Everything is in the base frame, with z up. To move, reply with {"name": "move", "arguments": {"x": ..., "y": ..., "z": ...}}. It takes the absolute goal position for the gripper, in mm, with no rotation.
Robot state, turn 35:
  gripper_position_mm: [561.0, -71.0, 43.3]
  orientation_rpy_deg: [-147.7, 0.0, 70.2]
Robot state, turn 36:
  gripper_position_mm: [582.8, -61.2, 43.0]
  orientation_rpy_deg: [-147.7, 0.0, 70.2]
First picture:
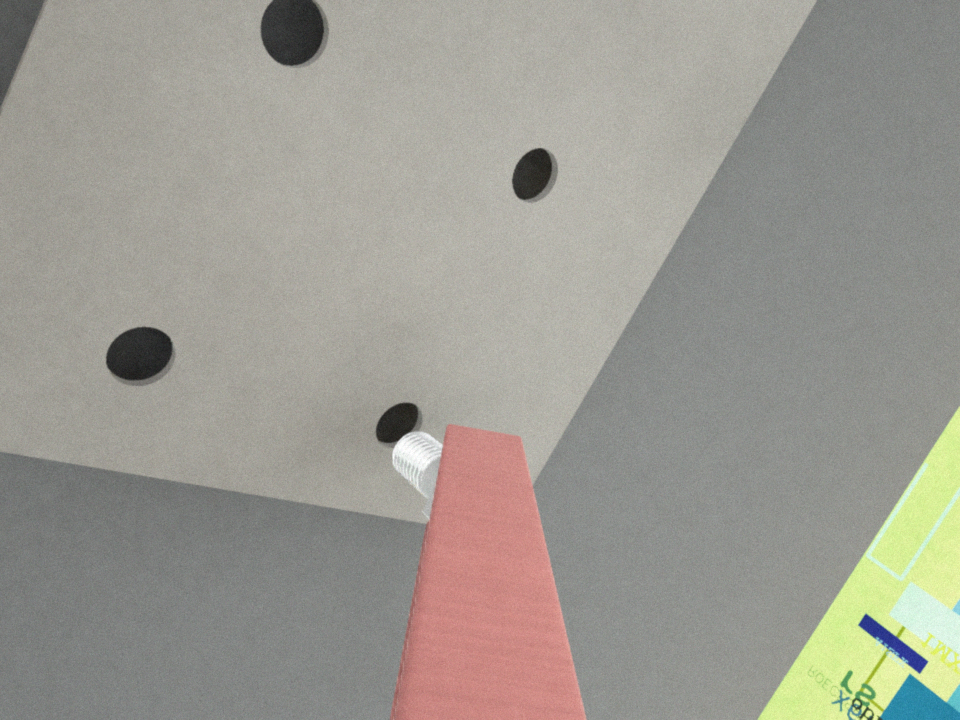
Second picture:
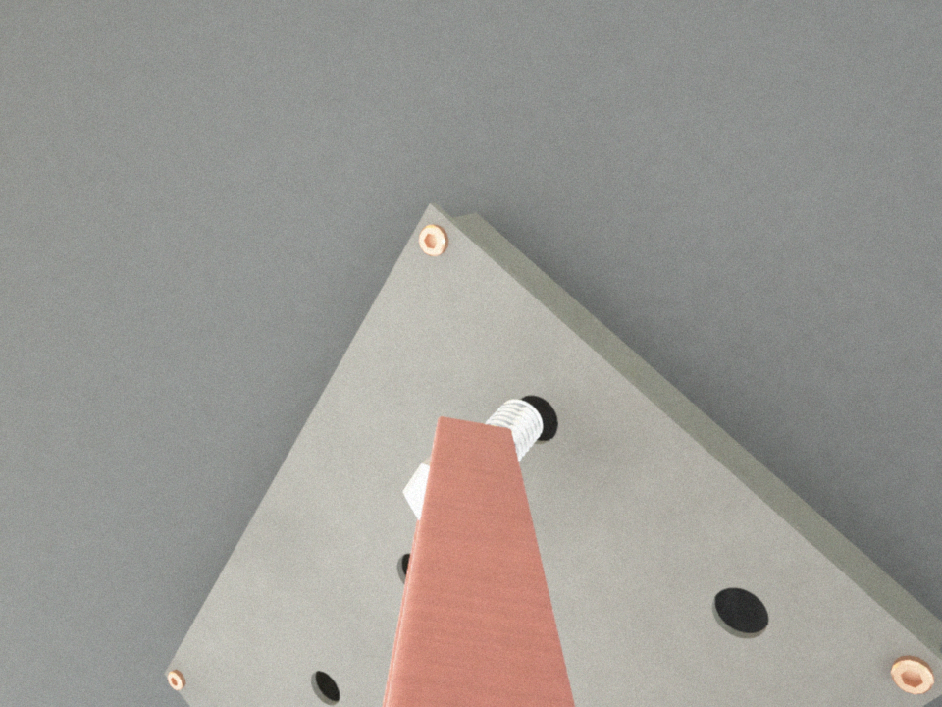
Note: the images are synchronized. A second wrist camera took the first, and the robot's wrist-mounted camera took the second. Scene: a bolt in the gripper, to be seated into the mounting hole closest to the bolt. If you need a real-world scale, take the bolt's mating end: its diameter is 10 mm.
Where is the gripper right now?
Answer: [582.8, -61.2, 43.0]
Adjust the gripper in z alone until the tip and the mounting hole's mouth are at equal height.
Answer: {"name": "move", "arguments": {"x": 582.8, "y": -61.2, "z": 36.1}}
